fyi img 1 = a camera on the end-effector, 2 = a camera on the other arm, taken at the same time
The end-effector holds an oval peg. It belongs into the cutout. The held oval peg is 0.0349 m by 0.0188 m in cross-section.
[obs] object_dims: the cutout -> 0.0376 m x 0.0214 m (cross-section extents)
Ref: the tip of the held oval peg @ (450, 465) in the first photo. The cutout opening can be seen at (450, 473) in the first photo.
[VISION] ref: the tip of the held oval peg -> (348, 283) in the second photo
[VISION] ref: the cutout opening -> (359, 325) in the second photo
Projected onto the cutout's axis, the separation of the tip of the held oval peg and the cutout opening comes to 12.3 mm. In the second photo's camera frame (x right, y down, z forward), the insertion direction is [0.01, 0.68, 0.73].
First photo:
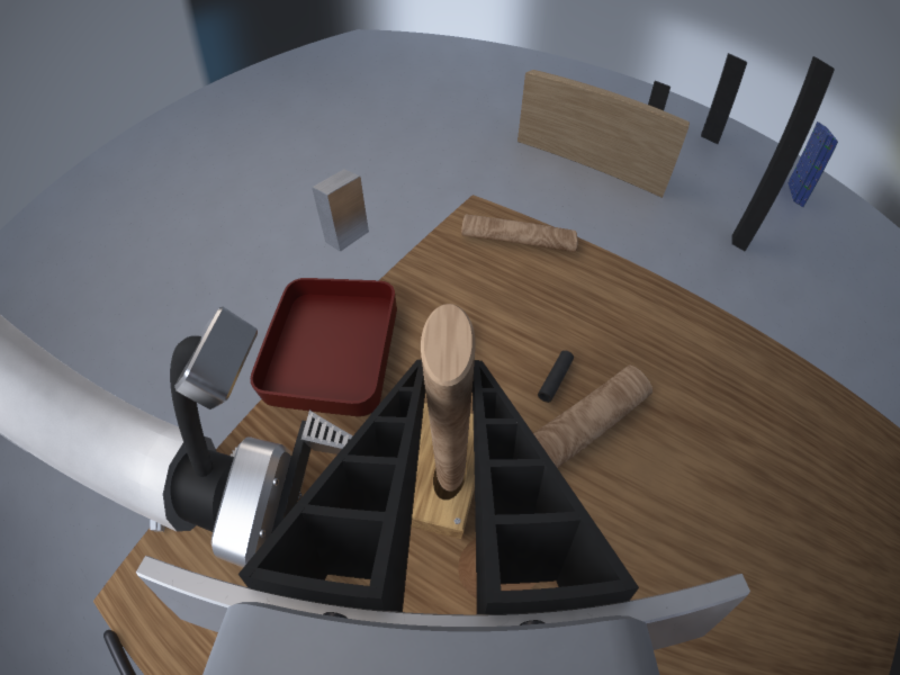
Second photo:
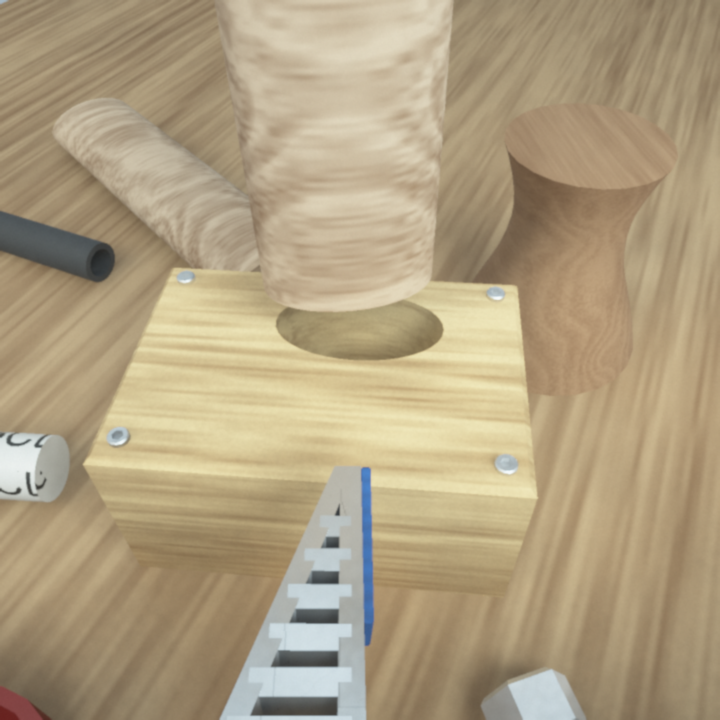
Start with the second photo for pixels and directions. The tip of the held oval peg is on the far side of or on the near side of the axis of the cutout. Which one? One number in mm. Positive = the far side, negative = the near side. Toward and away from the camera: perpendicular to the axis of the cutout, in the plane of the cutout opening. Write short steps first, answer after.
The second photo: tip at (348, 283), cutout at (359, 325)
The first photo: tip at (450, 465), cutout at (450, 473)
Let g be the gap along the axis, d the offset away from the second photo's camera, and s the offset to the right in the second photo
s ≈ -2.0 mm
In the second photo it looks 8.7 mm out along the axis: 0.72 g + 0.69 d + 0.01 s = 8.7
In the first photo it looks 0.0 mm across the axis (right is positive): 1.0 d - 0.05 s = 0.0
Solving: g = 12.2 mm, d = -0.1 mm
So: -0.1
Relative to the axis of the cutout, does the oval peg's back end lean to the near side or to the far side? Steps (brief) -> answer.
If it were straight, the oval peg would be seen about 50° from end-on
It's seen about 48° from end-on
Its back end leans 50 - 48 = 2° to the near side, so its tip points to the far side
So: Near side
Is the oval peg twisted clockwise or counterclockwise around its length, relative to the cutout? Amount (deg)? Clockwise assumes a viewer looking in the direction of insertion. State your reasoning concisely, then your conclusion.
Across its tip, its midline runs from (272, 290) to (423, 276)
Matched to the cutout, that would run from (273, 279) to (425, 287)
So it's rolled about 12° counterclockwise
So: Counterclockwise, 12°
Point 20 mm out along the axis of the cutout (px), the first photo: (450, 464)
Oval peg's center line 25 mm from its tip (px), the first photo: (450, 452)
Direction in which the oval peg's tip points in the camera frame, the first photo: [0.02, 0.61, 0.79]
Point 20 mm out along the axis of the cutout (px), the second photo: (357, 253)
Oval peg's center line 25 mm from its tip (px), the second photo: (343, 180)
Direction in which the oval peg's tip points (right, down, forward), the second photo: [0.02, 0.66, 0.75]
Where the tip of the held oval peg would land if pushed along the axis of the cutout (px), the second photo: (350, 325)
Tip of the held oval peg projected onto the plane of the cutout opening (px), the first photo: (450, 471)
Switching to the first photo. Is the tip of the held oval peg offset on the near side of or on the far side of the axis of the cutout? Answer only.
Far side
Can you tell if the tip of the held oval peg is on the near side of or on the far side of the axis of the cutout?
Far side
